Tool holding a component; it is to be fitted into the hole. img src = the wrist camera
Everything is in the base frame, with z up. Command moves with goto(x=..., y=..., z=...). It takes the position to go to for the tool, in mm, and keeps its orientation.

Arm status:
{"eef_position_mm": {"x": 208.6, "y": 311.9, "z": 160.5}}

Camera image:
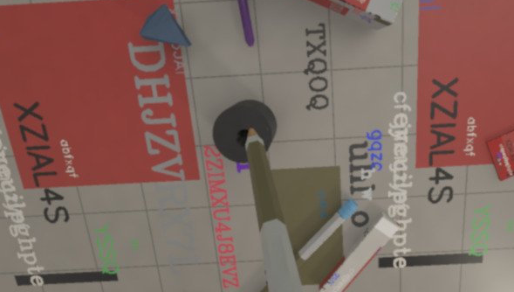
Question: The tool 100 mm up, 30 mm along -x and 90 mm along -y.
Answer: goto(x=178.6, y=221.9, z=260.5)
